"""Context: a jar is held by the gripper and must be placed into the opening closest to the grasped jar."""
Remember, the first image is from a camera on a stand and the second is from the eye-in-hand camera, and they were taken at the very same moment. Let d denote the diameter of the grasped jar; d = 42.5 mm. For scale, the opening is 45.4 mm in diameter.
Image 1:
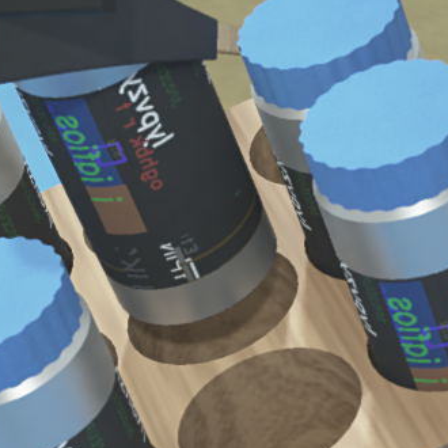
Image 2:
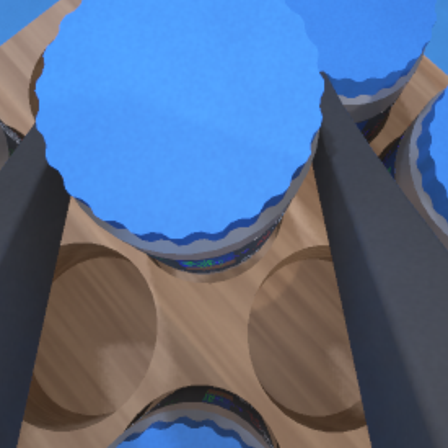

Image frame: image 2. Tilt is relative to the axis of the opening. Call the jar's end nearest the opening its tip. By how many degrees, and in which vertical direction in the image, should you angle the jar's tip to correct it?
2.5° down
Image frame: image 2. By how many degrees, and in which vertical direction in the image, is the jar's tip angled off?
2.5° up
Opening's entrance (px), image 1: (212, 303)
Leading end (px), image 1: (198, 270)
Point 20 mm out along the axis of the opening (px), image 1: (186, 242)
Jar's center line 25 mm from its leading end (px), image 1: (164, 195)
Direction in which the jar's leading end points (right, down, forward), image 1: [0.30, 0.75, 0.59]
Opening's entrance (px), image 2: (207, 199)
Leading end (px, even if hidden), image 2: (206, 192)
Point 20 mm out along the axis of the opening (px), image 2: (204, 186)
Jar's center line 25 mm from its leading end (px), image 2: (202, 177)
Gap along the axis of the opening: 10.9 mm
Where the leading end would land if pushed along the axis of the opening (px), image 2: (207, 199)
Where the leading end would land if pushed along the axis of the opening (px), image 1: (212, 303)
